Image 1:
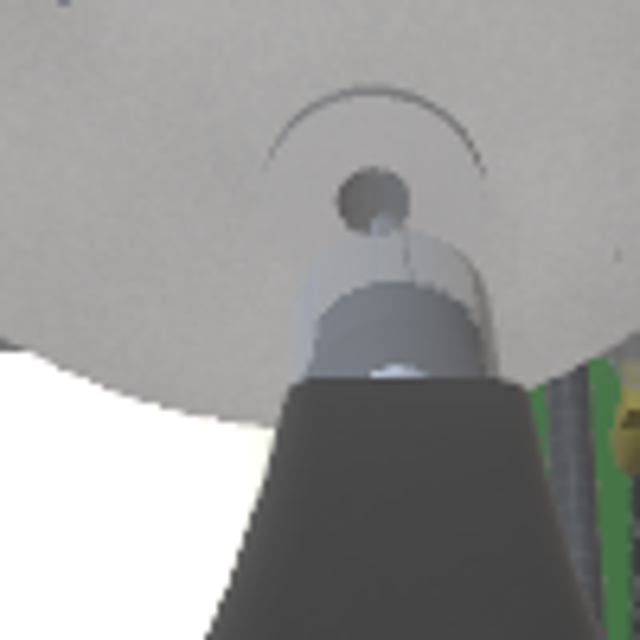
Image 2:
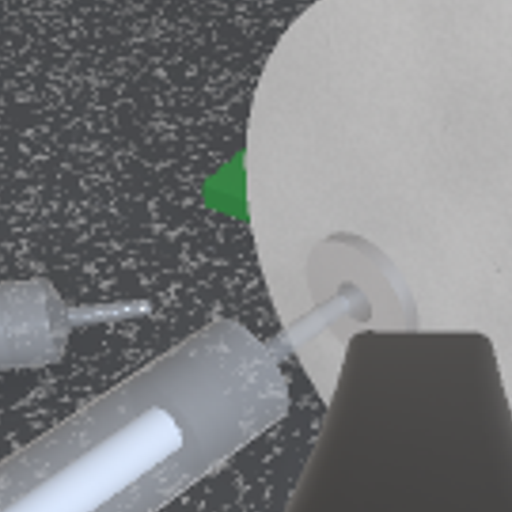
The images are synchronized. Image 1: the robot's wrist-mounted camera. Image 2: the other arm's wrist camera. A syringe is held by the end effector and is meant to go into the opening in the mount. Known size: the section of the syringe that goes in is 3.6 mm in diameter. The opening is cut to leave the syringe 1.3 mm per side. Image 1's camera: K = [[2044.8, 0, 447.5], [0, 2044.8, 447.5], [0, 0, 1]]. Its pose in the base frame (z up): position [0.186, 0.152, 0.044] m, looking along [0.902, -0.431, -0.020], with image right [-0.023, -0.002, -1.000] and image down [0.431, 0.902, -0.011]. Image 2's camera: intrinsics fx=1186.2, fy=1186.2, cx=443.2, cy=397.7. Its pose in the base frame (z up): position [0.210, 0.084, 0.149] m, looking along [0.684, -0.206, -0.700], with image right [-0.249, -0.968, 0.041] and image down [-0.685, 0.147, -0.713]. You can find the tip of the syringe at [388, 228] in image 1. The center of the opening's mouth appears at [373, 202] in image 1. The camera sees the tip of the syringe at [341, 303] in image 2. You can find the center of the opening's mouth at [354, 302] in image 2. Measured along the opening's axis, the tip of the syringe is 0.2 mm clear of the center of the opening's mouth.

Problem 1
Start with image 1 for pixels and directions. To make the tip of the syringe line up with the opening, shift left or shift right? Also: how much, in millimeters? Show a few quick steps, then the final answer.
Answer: Tip at [388, 228], opening at [373, 202]
Gap along the axis ≈ 0.2 mm
Pushed straight in, it lands at [388, 227]
Its miss has a component of 15.4 px right
Scale that way ≈ 12.04 px/mm
Offset = 15.4 / 12.04 = 1.3 mm
Answer: 1.3 mm left

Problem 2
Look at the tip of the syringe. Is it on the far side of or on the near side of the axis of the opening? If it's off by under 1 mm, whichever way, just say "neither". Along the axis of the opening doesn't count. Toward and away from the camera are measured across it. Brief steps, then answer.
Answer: Image 1: tip at [388, 228], opening at [373, 202]
Image 2: tip at [341, 303], opening at [354, 302]
Let g be the gap along the axis, d the offset away from image 1's camera, and s the offset to the right in image 1
s ≈ 1.3 mm
In image 1 it looks 2.1 mm out along the axis: 0.37 g + 0.93 d - 0.01 s = 2.1
In image 2 it looks 1.5 mm out along the axis: 0.83 g + 0.34 d + 0.44 s = 1.5
Solving: g = 0.2 mm, d = 2.2 mm
Answer: Far side

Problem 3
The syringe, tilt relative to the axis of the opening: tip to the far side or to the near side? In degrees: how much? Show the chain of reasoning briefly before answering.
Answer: If it were straight, the syringe would be seen about 23° from end-on
It's seen about 24° from end-on
Its tail end leans 24 - 23 = 1° to the far side, so its tip points to the near side
Answer: 1 degree to the near side

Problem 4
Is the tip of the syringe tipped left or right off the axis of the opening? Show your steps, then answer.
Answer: Tip at [388, 228]
20 mm back along its center line: [394, 336]
If it were straight, that would be at [384, 332]
The difference has a component of 9.7 px right
At about 13.38 px/mm, that's 9.7 / 13.38 = 0.7 mm
Its tail end leans asin(0.7 / 20) = 2° that way, so its tip points left
Answer: Left
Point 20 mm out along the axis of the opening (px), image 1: [368, 303]
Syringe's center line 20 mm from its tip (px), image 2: [231, 381]
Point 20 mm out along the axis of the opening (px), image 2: [245, 378]
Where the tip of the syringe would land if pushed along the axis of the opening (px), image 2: [343, 302]

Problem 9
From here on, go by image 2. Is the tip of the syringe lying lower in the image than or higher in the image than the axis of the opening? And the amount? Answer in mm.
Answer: 0.9 mm higher

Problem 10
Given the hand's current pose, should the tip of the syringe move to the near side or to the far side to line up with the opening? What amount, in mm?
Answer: 2.3 mm to the near side
